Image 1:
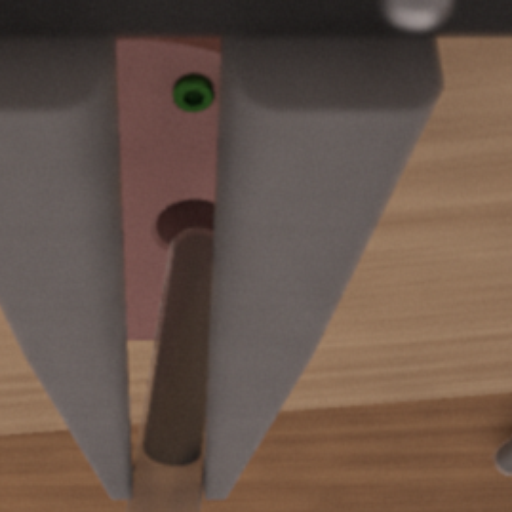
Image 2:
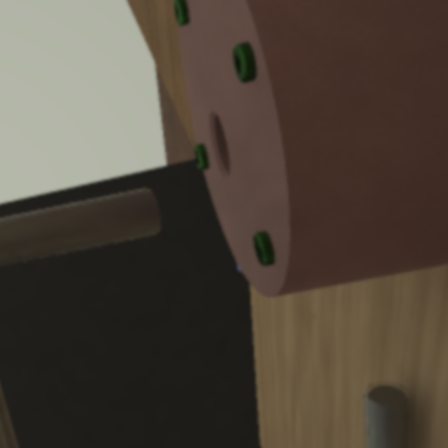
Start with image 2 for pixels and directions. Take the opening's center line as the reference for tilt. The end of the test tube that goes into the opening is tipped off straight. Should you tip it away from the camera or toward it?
toward

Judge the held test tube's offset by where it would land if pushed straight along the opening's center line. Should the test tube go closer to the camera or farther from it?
Farther

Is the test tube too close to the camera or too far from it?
Too close

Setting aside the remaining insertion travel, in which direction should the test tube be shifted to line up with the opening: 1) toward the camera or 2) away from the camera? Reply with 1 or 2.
2

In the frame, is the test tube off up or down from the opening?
down
